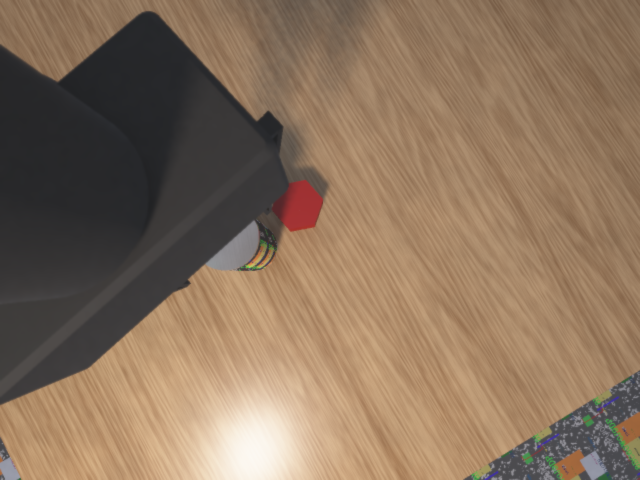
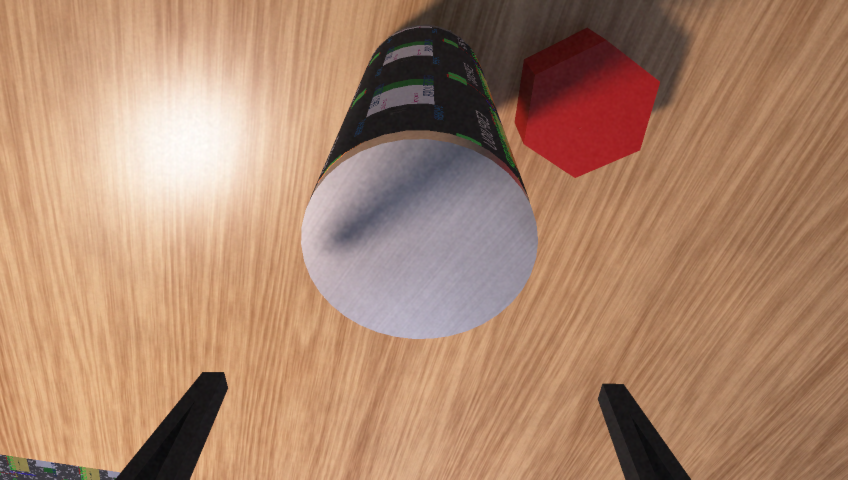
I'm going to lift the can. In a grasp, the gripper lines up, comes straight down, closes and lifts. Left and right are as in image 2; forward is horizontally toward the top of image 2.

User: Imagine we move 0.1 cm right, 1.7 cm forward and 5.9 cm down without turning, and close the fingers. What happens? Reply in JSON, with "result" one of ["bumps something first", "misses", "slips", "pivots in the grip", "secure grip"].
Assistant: {"result": "secure grip"}
